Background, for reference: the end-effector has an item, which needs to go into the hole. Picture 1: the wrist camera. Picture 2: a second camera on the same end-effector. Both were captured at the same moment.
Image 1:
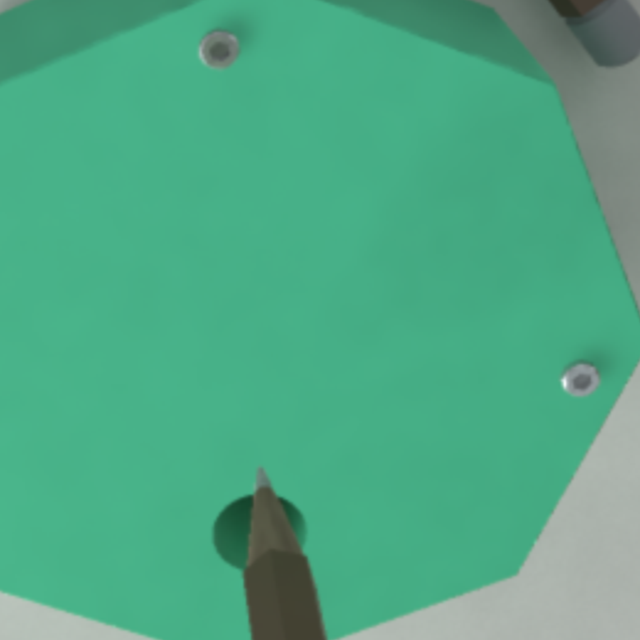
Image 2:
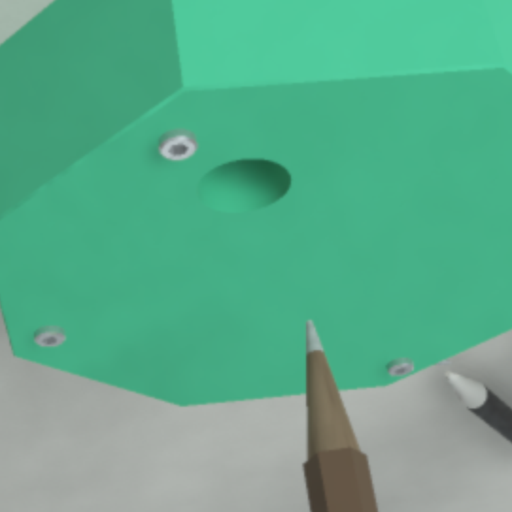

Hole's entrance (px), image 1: (259, 533)
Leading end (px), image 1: (260, 469)
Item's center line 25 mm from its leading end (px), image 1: (288, 631)
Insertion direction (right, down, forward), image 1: [0.00, -0.34, 0.94]
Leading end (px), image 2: (309, 321)
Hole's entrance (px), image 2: (243, 186)
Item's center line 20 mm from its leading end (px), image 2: (338, 478)
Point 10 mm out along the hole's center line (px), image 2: (255, 259)
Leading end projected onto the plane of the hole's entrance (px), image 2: (295, 246)
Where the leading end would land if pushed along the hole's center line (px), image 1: (250, 412)

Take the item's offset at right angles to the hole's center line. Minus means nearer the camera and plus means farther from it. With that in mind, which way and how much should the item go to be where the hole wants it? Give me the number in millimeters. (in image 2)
-15.9 mm

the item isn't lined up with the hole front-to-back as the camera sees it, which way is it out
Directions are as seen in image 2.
back, away from the camera

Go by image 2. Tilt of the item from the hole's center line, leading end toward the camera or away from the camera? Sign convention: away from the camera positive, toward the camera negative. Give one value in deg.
0

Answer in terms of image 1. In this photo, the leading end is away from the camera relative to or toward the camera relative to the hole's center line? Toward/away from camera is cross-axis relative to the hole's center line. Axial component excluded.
Toward

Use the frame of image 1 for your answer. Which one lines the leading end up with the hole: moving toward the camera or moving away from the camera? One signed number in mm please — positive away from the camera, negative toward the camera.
16.7
